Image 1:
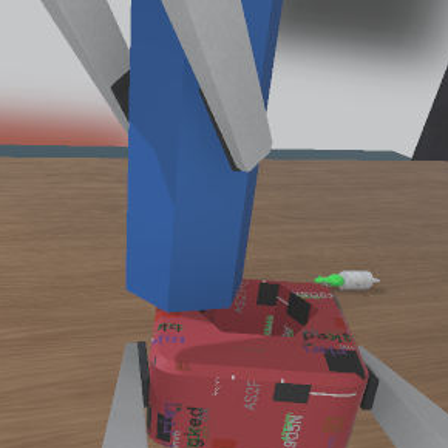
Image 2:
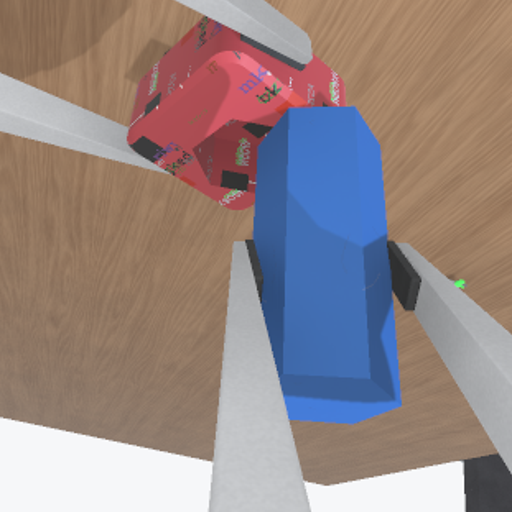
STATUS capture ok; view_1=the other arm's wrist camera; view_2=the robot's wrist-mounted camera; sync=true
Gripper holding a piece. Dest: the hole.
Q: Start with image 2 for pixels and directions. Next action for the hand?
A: Roll the piece 16° clockwise, as seen from its back end. Move the piece 20 mm left and 6 mm to the far side. Then push it straight in.
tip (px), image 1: (184, 285)
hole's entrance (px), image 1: (253, 306)
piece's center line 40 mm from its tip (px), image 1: (196, 135)
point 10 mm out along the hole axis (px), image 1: (258, 271)
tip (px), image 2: (318, 145)
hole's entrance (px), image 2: (248, 159)
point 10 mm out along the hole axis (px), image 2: (246, 185)
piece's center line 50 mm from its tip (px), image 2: (319, 300)
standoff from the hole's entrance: 0 mm
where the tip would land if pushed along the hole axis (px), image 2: (318, 145)
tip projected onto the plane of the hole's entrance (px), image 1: (184, 286)
